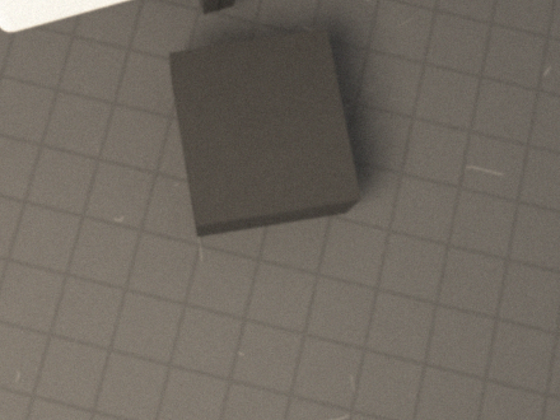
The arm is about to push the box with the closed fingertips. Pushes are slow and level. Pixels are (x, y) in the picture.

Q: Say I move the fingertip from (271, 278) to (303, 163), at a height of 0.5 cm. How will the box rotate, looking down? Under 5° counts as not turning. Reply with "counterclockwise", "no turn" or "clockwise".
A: counterclockwise
